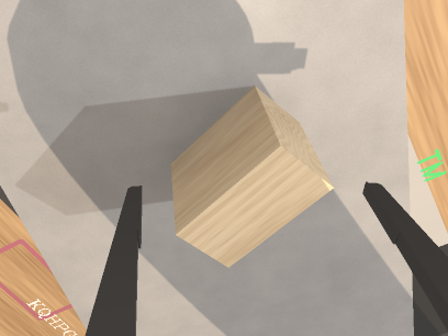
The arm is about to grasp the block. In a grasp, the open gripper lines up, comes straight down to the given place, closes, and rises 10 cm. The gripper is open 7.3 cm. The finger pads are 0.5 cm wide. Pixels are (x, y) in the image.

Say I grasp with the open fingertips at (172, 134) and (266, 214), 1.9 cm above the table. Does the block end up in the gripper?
Yes.
